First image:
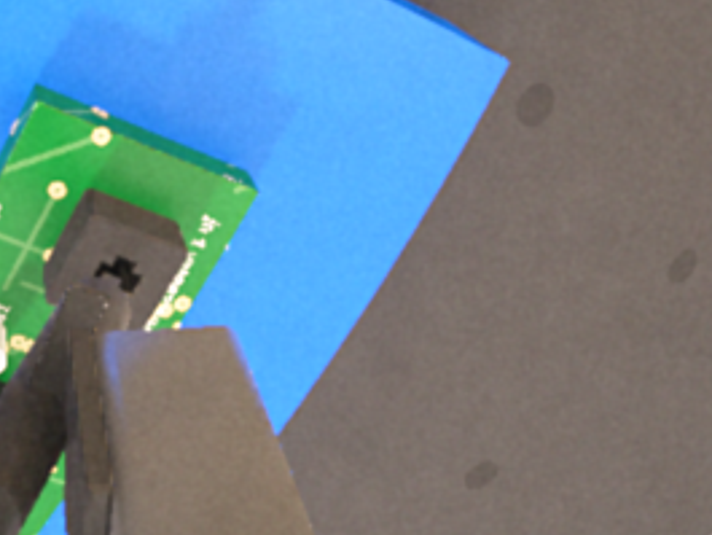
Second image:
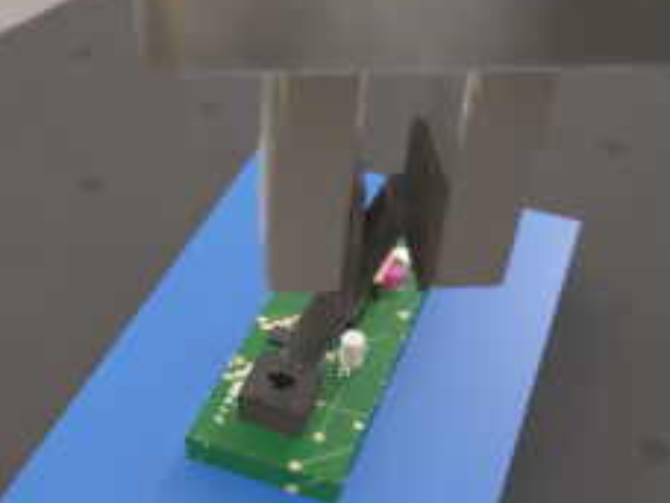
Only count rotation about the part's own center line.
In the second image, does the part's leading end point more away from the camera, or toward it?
away
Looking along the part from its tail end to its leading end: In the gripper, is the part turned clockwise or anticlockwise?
clockwise
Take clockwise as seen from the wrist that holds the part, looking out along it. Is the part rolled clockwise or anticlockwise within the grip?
clockwise
